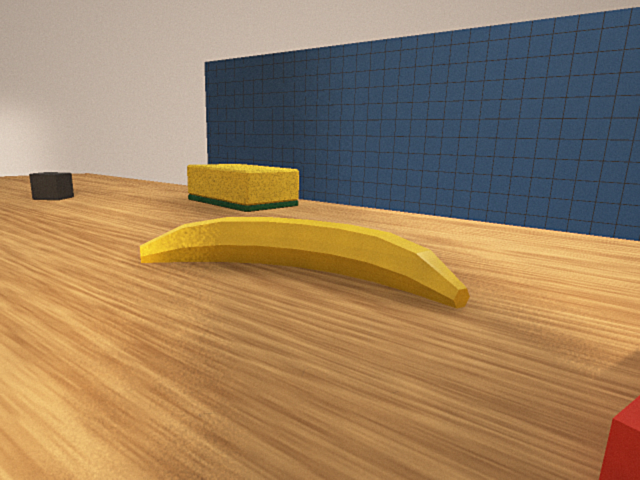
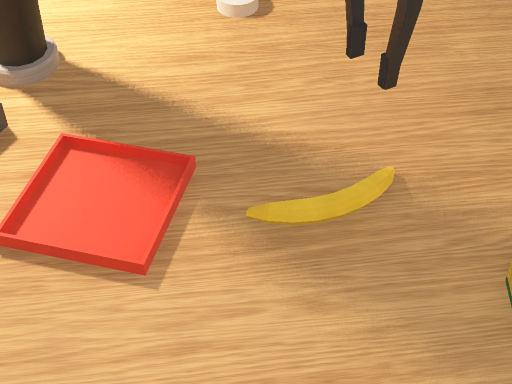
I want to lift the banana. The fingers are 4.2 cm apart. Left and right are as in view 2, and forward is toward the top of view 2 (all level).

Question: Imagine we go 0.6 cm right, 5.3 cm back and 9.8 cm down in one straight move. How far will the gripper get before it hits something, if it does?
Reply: All the way
